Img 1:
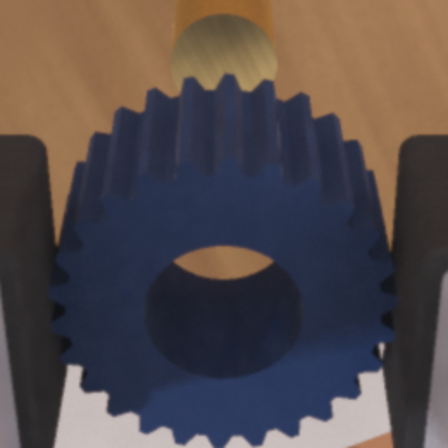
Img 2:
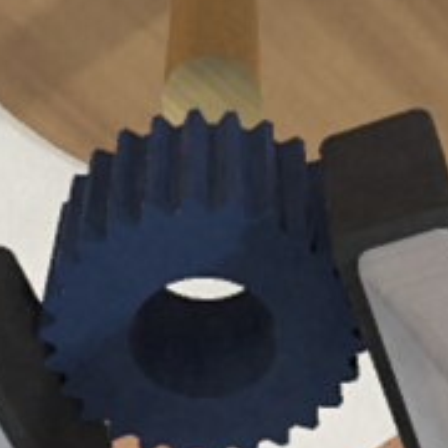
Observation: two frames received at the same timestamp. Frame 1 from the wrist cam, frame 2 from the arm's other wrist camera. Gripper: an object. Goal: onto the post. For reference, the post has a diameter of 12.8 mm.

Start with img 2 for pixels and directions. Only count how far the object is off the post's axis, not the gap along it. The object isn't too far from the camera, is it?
No, it isn't.

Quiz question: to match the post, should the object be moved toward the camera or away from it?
Away from it

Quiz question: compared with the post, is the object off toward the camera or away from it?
Toward it
